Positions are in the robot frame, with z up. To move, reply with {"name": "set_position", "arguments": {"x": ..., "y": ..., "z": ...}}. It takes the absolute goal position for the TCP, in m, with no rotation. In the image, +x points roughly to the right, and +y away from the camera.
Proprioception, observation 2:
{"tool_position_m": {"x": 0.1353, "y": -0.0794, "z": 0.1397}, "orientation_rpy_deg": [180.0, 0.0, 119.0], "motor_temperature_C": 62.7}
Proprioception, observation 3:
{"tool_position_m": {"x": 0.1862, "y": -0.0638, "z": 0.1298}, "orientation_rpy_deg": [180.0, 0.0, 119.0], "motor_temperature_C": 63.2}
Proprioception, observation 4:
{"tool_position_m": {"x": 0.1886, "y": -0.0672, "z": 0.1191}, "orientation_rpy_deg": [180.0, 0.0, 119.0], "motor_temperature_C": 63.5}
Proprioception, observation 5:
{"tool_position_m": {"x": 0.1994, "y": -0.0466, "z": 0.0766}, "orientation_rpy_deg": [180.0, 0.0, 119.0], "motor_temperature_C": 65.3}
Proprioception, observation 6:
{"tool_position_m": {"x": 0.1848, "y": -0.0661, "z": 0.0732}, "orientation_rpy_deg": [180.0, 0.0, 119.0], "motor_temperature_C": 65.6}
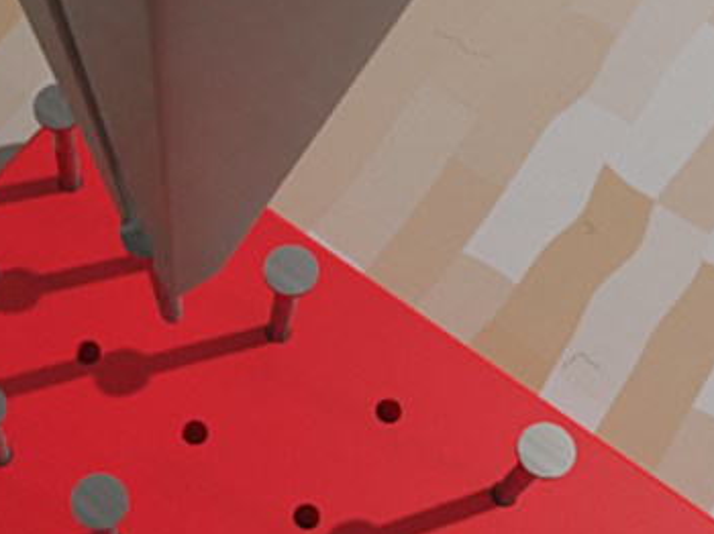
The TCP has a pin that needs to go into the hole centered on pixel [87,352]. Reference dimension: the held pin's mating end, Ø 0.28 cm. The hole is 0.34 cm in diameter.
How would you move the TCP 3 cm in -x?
{"name": "set_position", "arguments": {"x": 0.1548, "y": -0.0661, "z": 0.0732}}
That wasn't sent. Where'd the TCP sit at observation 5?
{"x": 0.1994, "y": -0.0466, "z": 0.0766}
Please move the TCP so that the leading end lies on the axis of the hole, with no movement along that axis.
{"name": "set_position", "arguments": {"x": 0.1737, "y": -0.0667, "z": 0.0732}}
